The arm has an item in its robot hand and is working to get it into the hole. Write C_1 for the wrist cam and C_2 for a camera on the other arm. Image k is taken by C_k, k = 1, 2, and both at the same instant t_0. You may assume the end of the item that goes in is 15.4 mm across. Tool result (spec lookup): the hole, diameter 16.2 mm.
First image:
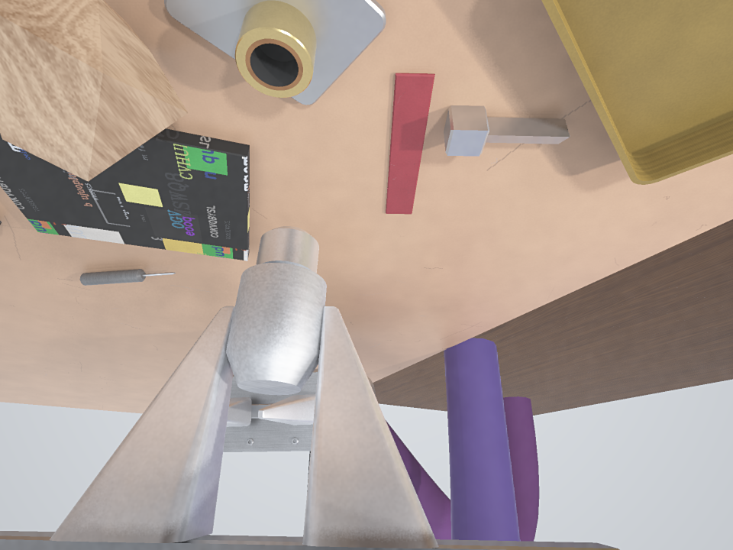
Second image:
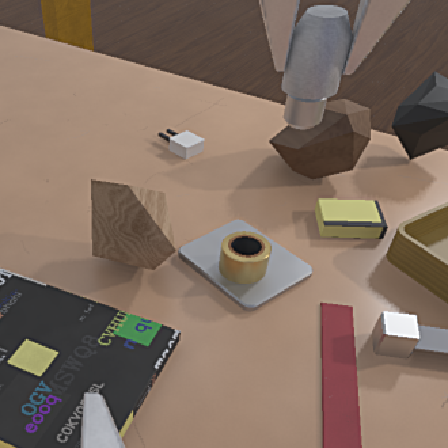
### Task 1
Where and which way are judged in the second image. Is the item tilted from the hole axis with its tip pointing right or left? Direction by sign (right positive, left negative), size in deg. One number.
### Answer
+1

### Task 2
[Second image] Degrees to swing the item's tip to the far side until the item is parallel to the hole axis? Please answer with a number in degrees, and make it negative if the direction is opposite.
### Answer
+1

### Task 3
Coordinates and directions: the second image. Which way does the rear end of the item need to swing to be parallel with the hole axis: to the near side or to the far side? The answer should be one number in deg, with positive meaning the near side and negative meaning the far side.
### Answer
+1

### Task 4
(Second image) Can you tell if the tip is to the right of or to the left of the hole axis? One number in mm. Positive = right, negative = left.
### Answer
+12.7

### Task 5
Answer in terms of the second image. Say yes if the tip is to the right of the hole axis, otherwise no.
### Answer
Yes

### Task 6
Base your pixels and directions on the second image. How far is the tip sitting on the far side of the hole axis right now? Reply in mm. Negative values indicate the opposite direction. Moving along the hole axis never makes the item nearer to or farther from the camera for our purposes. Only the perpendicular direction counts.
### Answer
-1.7

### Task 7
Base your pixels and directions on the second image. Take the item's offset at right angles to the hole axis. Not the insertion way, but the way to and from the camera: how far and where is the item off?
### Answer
1.7 mm too close to the camera
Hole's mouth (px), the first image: (274, 66)
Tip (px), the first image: (291, 237)
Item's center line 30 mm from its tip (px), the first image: (275, 345)
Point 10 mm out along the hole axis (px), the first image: (270, 85)
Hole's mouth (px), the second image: (246, 245)
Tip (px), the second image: (301, 123)
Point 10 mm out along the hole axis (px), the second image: (249, 230)
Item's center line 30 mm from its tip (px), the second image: (319, 42)
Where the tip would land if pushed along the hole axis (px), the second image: (270, 251)
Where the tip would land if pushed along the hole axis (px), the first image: (312, 73)

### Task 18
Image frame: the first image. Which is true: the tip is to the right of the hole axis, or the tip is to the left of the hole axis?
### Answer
Right
